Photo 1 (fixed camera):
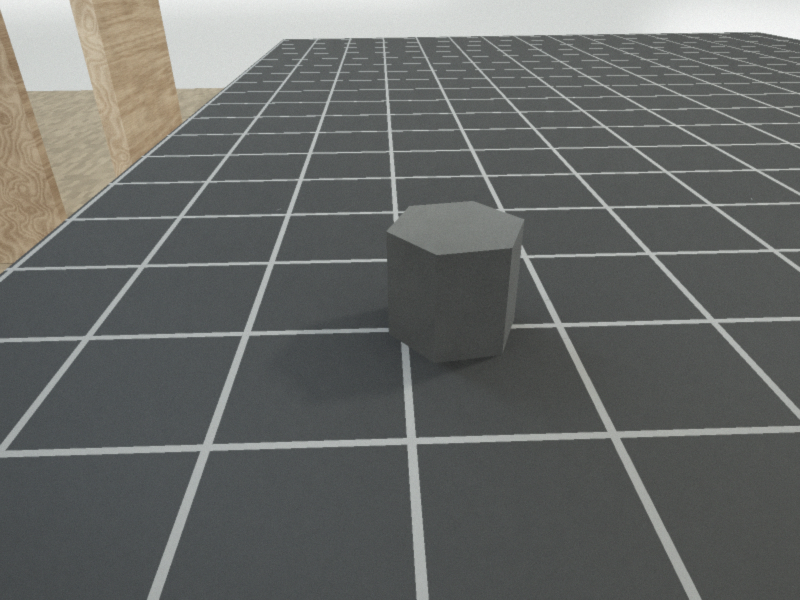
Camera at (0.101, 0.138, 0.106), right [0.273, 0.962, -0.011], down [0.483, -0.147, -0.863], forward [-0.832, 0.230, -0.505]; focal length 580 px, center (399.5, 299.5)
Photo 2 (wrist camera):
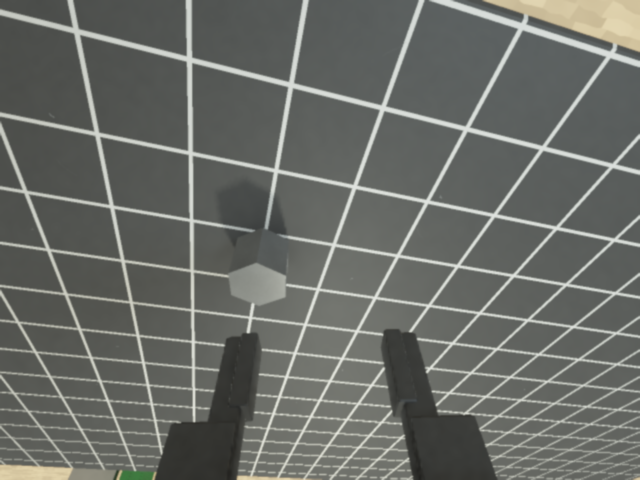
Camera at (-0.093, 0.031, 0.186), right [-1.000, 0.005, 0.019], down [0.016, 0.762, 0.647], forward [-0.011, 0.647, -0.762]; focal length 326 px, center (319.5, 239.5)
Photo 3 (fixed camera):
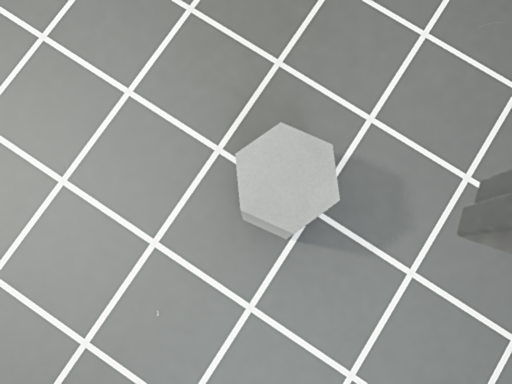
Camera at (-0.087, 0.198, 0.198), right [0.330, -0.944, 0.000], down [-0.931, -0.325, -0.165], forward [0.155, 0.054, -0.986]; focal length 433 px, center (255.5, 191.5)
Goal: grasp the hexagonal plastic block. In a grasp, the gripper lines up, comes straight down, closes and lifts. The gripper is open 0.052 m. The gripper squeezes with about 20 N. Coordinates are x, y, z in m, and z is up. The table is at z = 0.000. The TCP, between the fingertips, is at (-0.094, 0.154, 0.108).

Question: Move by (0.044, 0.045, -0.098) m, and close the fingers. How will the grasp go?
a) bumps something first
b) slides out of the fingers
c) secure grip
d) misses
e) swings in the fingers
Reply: c

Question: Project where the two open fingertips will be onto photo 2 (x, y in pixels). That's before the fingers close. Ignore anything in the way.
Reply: (224, 260) and (294, 258)
